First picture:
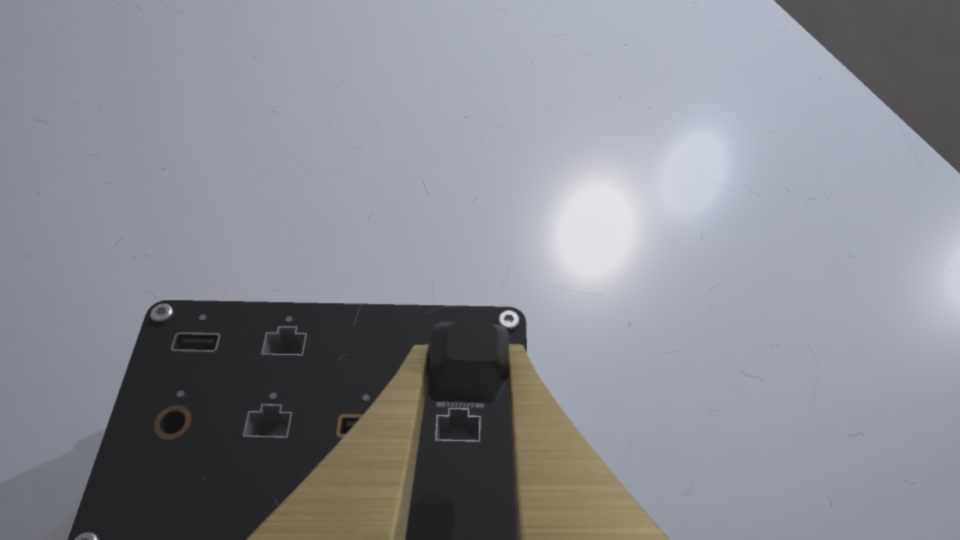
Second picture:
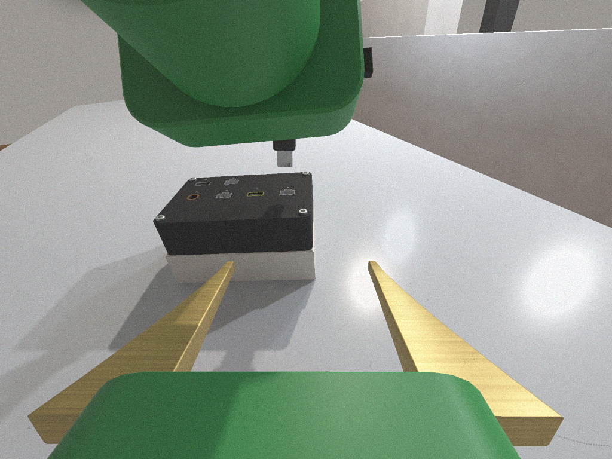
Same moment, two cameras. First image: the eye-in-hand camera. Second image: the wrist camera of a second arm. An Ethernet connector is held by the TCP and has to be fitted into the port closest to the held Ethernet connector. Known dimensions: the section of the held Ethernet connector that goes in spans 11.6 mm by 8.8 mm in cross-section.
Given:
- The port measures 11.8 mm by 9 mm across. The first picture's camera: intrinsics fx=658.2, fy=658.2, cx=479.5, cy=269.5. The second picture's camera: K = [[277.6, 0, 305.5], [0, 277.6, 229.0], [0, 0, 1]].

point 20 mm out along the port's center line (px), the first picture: [456, 400]
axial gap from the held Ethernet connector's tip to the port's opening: 23.7 mm
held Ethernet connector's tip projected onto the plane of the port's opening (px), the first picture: [461, 427]
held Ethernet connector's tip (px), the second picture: [285, 165]
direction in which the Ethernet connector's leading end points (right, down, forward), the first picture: [-0.09, 0.45, 0.89]
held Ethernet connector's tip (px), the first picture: [460, 394]

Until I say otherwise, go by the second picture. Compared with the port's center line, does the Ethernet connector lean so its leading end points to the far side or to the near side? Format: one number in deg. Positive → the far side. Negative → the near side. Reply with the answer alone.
8

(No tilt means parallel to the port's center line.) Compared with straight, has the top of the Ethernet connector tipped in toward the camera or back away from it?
It has tipped 8 degrees in toward the camera.
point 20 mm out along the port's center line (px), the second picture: [284, 169]

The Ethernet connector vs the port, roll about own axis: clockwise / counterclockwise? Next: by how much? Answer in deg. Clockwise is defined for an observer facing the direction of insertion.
counterclockwise, 1°

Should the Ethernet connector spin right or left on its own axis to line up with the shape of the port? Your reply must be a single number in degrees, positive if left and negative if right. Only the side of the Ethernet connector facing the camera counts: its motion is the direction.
1
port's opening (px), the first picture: [458, 428]
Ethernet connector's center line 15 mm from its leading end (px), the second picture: [284, 147]
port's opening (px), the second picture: [287, 192]
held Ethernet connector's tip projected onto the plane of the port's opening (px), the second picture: [288, 192]

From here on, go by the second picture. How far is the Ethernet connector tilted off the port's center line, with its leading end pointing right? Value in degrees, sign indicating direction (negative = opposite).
-4

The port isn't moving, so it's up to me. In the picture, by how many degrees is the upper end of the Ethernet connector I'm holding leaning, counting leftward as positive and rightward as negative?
-4°

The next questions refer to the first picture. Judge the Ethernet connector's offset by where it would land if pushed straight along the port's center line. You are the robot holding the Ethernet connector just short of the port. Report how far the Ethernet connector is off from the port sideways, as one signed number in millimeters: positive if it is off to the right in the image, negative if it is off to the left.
+1.0 mm

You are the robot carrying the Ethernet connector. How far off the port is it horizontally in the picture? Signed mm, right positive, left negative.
+1.0 mm
